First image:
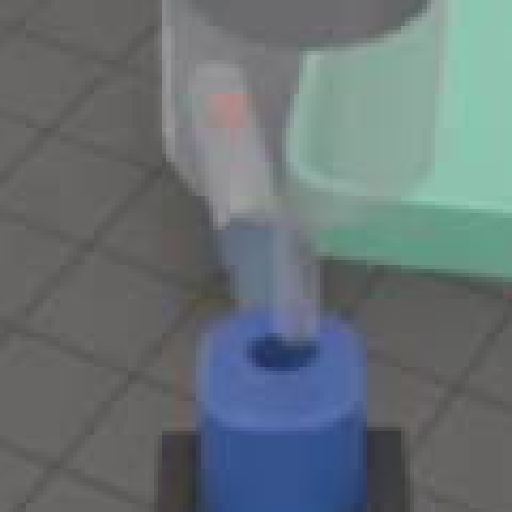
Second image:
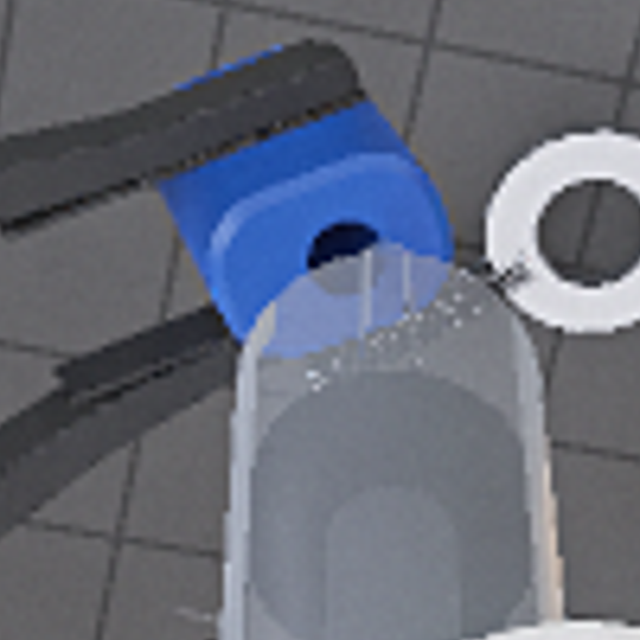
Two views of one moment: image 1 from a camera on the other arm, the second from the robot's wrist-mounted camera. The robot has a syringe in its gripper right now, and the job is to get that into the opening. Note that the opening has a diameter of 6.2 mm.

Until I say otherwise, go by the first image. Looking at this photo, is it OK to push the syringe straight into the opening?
Not yet. Swing the syringe's rear end 2° left and 13° to the far side, pivoting on its tip. Move the syringe 1 mm left and 3 mm to the near side. Then slide it straight in.
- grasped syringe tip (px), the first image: (295, 330)
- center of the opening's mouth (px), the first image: (283, 352)
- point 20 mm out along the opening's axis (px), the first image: (278, 140)
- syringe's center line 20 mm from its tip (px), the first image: (301, 151)
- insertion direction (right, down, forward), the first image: [0.01, 0.82, 0.57]
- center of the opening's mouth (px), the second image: (346, 259)
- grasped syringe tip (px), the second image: (386, 261)
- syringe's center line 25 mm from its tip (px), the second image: (389, 413)
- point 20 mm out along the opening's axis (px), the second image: (404, 350)
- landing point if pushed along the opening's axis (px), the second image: (384, 258)
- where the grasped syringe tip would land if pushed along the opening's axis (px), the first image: (295, 335)

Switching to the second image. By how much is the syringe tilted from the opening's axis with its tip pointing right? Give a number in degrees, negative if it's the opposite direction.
12

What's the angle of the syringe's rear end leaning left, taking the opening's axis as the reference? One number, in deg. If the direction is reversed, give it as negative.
12
